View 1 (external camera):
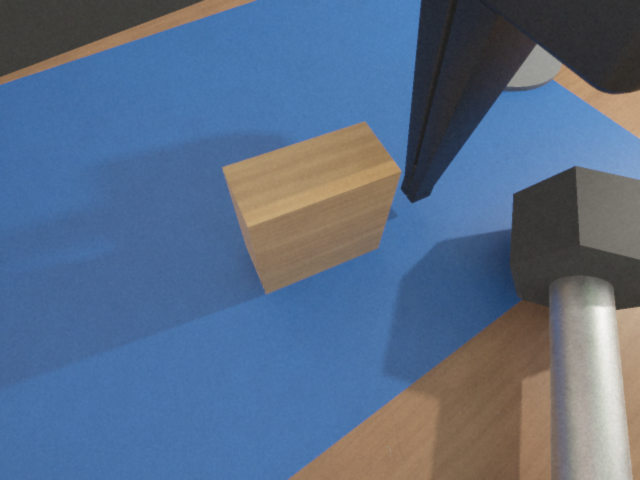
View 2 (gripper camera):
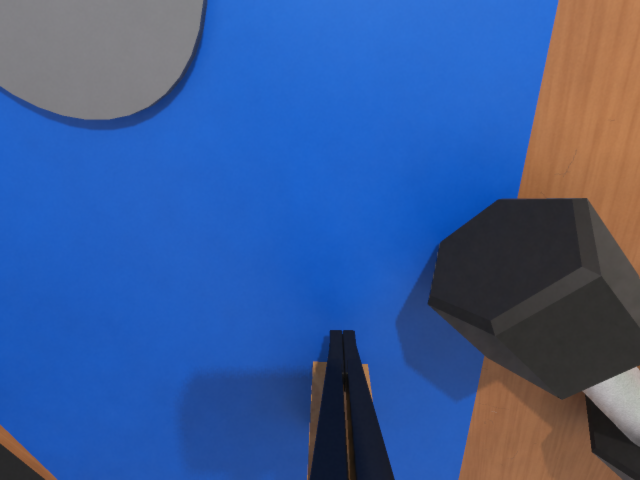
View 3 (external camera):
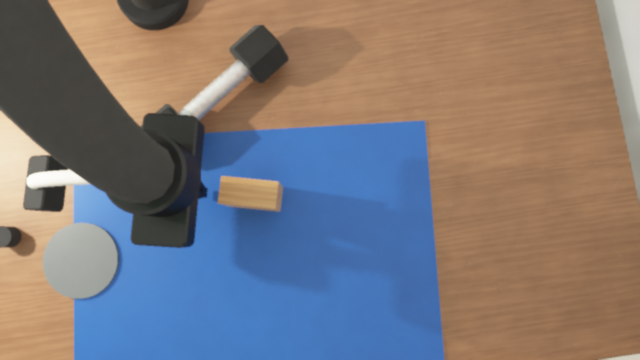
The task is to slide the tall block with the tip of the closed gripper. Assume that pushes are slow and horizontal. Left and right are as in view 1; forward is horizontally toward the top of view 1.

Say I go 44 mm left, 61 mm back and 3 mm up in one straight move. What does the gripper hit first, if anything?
The tall block
